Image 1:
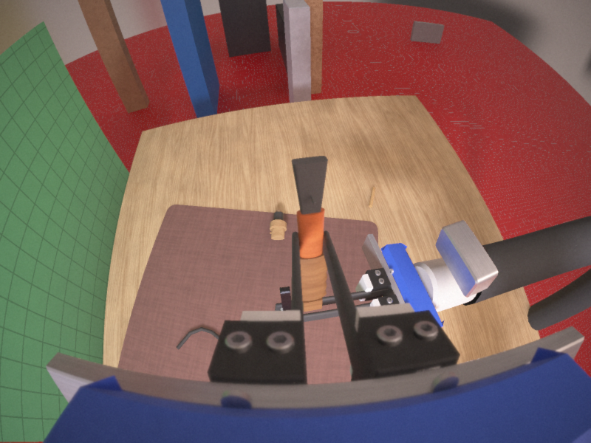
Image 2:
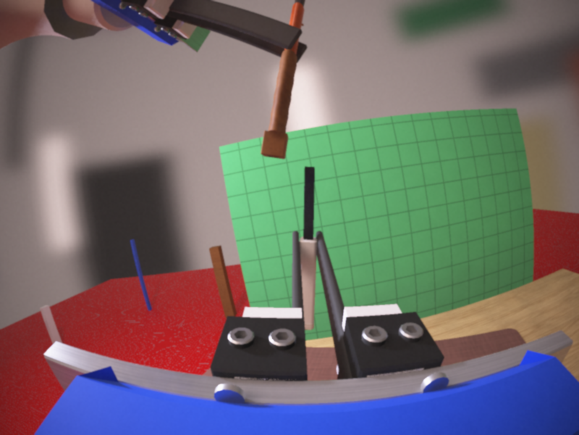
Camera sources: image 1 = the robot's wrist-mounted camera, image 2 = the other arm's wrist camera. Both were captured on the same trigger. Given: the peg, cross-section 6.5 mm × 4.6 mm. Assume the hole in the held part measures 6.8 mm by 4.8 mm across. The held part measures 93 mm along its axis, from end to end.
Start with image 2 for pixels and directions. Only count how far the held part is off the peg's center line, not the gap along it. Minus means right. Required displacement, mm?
-15 mm

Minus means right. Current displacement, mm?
15 mm

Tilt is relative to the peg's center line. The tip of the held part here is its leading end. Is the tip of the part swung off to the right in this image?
No.

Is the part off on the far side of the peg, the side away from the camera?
No

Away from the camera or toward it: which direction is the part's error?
Toward the camera.

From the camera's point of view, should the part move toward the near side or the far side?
Toward the far side.
